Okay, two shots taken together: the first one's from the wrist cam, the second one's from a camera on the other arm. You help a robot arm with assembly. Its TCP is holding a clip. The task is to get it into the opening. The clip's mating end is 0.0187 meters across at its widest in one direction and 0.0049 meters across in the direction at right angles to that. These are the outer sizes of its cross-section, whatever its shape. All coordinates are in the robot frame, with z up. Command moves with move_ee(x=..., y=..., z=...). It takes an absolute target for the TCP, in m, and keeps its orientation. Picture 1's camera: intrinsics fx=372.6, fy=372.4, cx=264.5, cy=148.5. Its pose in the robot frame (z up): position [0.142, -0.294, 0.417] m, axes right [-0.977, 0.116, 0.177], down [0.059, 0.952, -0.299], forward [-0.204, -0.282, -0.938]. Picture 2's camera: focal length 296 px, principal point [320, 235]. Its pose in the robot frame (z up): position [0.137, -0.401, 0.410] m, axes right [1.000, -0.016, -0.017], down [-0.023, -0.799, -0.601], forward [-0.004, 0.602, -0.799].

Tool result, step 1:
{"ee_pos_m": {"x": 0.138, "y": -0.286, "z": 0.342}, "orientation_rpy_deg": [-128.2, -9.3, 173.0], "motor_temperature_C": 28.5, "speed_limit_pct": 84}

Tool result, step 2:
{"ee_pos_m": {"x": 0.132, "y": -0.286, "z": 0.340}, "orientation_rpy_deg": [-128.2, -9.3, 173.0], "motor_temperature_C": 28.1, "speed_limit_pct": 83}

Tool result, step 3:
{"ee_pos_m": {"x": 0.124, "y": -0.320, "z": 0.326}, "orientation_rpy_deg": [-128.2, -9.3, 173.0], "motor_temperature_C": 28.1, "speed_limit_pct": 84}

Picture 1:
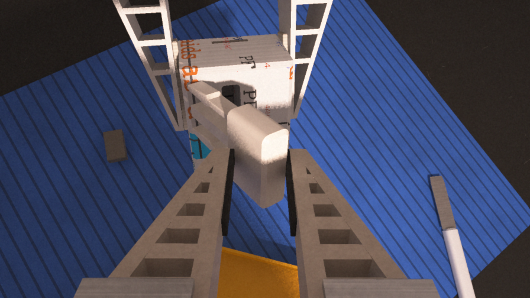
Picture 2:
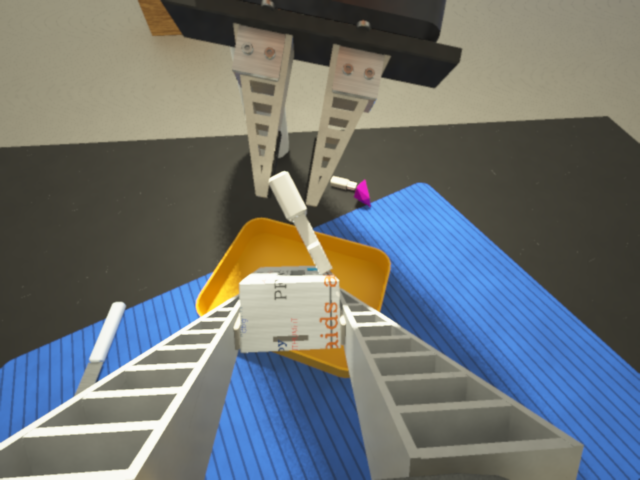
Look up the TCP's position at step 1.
{"x": 0.138, "y": -0.286, "z": 0.342}

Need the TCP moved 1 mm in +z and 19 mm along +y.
move_ee(x=0.124, y=-0.301, z=0.327)
